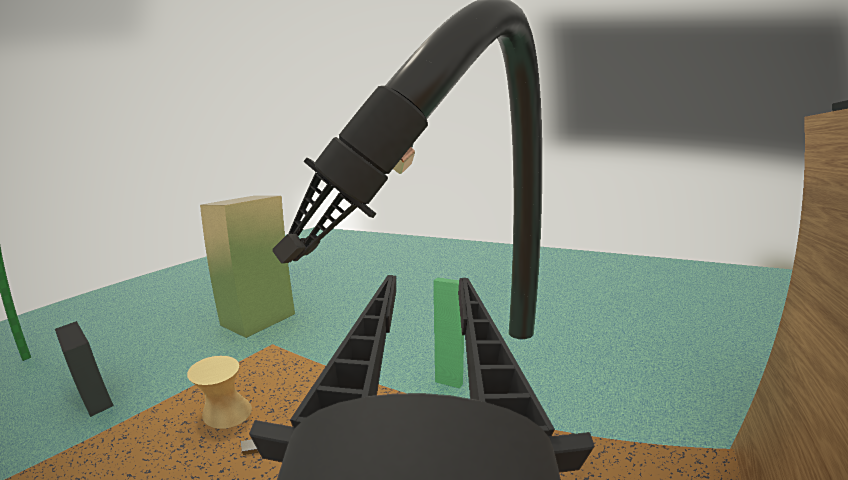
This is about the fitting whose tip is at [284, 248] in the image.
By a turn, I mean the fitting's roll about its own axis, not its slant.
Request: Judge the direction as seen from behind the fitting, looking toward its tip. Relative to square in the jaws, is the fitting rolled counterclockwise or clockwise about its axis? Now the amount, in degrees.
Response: 11° counterclockwise
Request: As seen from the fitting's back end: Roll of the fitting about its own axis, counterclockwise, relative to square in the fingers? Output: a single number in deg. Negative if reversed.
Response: +11
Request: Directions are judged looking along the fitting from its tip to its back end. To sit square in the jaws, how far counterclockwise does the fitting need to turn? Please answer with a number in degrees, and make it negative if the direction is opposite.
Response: +11
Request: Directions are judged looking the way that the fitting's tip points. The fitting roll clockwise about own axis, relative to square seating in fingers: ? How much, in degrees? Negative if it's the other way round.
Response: -11
